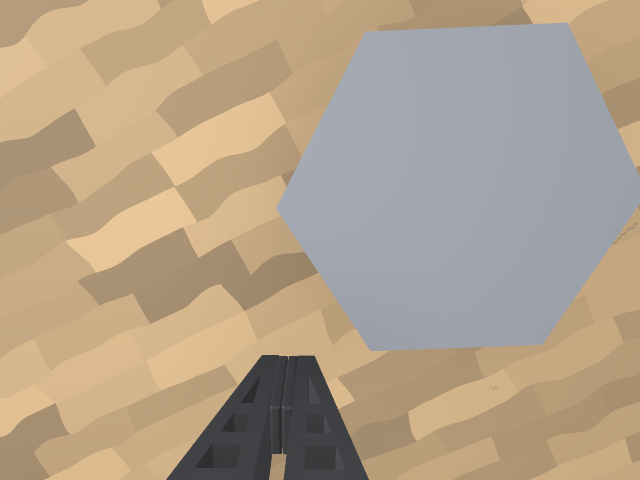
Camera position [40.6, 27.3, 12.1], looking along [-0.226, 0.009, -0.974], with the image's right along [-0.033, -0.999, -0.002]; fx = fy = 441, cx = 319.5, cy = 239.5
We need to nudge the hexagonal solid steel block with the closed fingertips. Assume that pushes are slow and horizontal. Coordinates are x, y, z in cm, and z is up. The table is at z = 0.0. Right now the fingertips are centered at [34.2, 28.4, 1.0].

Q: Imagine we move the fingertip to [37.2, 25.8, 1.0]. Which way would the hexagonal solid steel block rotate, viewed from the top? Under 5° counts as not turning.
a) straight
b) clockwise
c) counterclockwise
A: a
